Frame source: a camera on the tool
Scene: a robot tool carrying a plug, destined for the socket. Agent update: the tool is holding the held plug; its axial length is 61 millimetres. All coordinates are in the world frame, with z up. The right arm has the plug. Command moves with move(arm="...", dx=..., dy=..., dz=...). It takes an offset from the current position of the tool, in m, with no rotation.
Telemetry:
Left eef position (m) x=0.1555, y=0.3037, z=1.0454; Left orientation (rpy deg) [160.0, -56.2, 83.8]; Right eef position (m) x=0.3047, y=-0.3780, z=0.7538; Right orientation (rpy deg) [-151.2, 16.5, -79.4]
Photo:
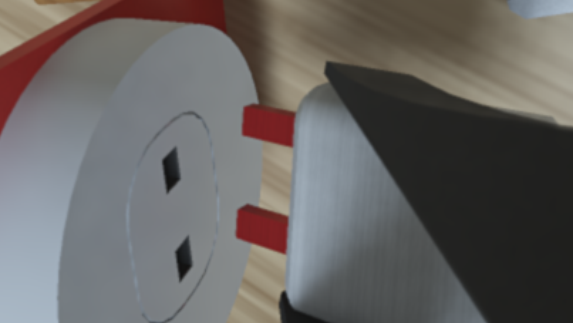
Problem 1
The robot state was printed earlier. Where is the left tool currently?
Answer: x=0.1555, y=0.3037, z=1.0454
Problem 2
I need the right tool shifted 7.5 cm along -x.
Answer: move(arm="right", dx=-0.0750, dy=0.0000, dz=0.0000)
